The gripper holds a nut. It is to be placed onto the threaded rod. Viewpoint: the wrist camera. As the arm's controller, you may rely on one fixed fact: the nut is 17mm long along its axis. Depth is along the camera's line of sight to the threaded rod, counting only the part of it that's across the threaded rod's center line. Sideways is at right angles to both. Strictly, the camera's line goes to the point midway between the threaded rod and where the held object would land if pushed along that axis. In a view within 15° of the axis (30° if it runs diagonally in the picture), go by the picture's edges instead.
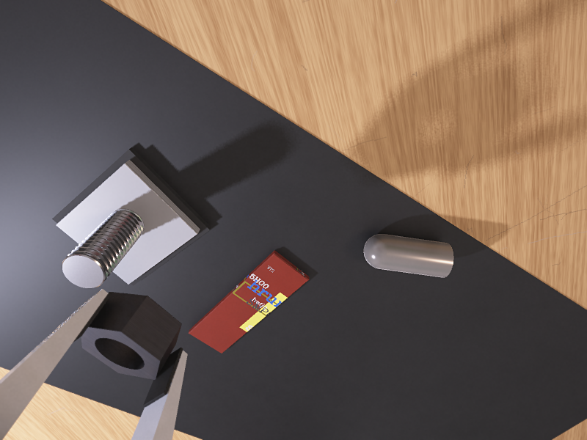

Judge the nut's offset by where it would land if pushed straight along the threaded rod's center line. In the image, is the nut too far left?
No
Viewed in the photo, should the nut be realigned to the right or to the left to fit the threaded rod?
Left
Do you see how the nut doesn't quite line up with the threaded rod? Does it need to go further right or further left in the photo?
It needs to go further left.
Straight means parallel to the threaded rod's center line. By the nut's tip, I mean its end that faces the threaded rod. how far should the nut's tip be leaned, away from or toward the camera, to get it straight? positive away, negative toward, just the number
+16°
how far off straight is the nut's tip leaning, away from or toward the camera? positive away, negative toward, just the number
-16°
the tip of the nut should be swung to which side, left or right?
left
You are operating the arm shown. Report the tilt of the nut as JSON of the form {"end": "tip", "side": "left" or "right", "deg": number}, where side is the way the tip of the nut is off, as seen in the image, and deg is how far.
{"end": "tip", "side": "right", "deg": 4}
